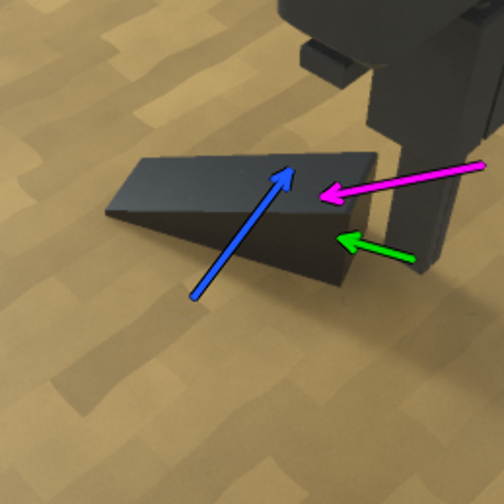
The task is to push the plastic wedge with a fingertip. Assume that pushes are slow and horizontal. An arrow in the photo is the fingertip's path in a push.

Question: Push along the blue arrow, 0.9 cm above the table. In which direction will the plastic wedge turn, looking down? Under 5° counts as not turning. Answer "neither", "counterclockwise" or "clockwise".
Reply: clockwise
